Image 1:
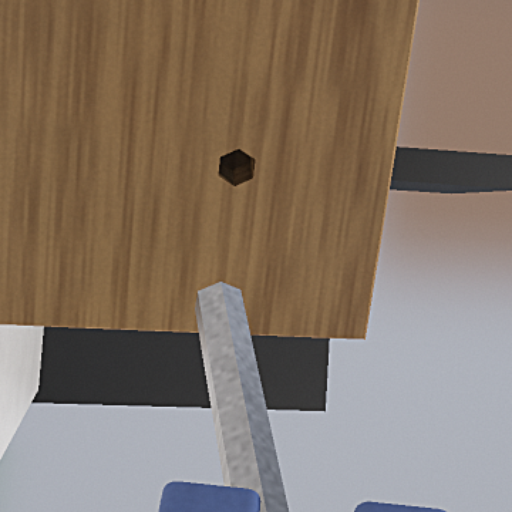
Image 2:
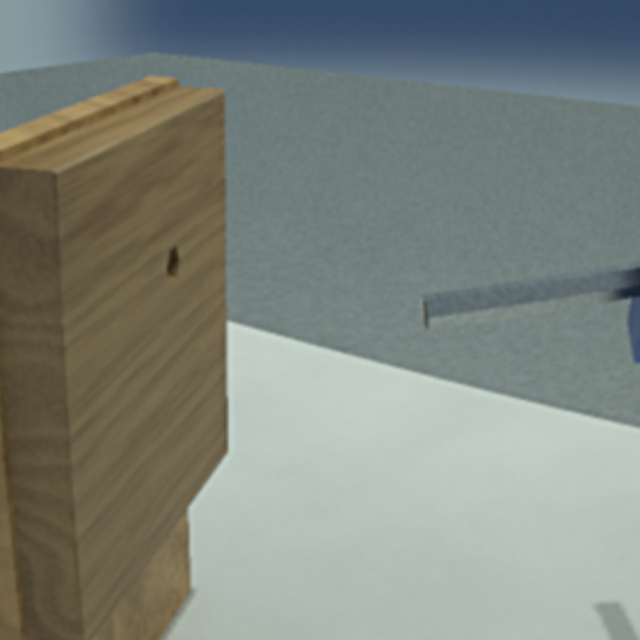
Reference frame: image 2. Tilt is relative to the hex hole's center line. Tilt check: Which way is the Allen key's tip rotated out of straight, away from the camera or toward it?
The tip is rotated 14° toward the camera.
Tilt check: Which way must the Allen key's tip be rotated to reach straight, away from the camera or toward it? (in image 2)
The tip must be rotated 14° away from the camera.
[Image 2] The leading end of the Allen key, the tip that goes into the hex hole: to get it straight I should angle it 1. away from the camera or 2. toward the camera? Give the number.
1
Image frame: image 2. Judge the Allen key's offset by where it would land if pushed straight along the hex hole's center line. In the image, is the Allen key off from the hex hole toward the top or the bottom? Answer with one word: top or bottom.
bottom
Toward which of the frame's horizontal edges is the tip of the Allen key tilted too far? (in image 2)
Toward the bottom edge
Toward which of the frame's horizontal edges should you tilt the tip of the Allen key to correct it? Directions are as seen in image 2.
Toward the top edge
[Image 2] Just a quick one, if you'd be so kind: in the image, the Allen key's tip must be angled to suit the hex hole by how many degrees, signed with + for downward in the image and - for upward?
-12°
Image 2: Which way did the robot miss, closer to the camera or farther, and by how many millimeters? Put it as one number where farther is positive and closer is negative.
+1.7 mm
